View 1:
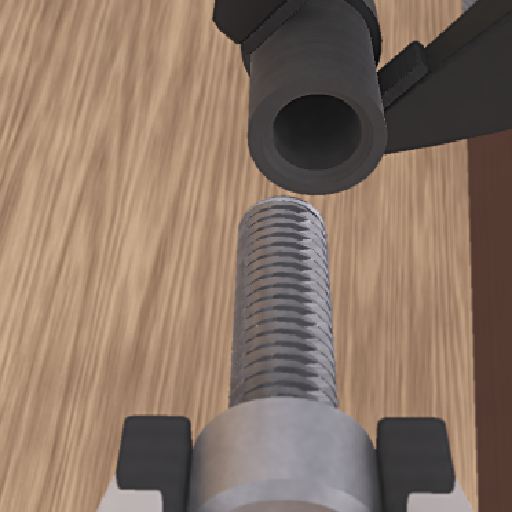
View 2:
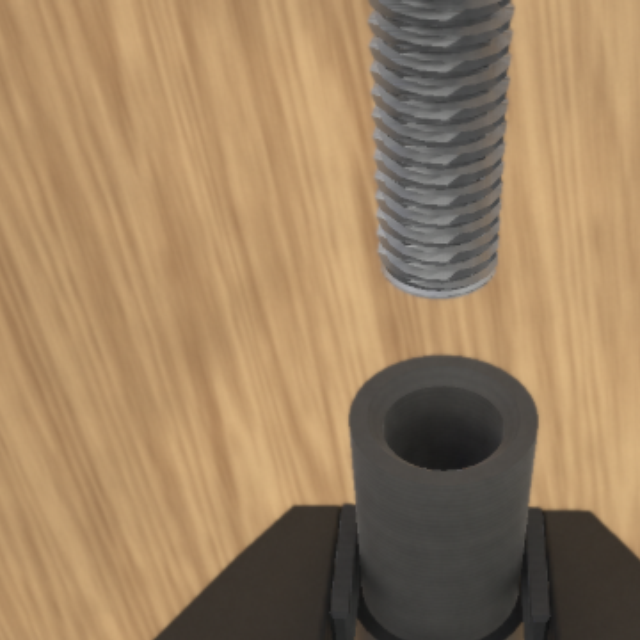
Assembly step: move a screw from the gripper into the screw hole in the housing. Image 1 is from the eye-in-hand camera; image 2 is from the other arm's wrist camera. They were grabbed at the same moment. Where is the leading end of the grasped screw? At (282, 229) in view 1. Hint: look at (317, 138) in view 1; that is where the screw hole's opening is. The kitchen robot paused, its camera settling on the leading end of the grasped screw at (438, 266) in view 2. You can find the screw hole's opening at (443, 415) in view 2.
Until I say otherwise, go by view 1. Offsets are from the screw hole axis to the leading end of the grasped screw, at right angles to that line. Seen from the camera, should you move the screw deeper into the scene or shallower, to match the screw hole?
Shallower
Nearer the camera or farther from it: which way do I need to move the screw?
Nearer the camera.
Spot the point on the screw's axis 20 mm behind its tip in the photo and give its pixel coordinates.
(283, 357)
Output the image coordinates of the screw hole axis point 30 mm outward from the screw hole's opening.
(328, 312)
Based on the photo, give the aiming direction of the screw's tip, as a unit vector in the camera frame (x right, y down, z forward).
[0.04, -0.53, 0.85]
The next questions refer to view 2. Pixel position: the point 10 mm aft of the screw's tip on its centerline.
(439, 151)
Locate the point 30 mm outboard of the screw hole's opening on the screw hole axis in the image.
(450, 62)
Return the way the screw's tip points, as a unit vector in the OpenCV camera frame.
[-0.01, 0.65, 0.76]
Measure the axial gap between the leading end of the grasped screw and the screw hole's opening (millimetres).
10.5 mm
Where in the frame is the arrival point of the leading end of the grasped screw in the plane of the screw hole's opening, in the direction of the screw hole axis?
(437, 364)
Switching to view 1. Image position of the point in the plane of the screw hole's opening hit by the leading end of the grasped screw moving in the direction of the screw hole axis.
(281, 176)
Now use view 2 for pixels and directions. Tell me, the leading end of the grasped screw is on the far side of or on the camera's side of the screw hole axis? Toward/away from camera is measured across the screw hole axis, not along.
far side
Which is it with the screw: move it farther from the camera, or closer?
Move it closer to the camera, 6.7 mm.
